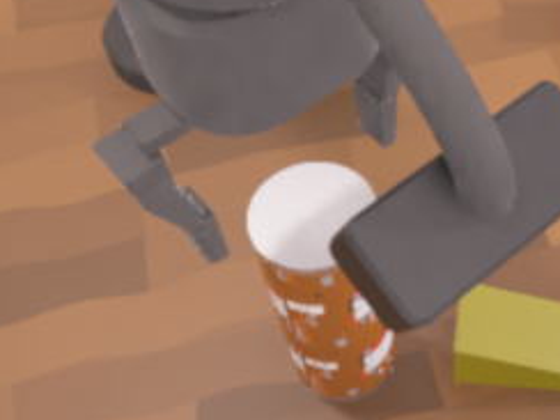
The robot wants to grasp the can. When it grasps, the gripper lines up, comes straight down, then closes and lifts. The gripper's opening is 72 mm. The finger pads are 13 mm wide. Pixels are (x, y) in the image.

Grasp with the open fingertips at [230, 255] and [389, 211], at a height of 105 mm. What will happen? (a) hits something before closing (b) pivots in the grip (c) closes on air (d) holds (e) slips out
d
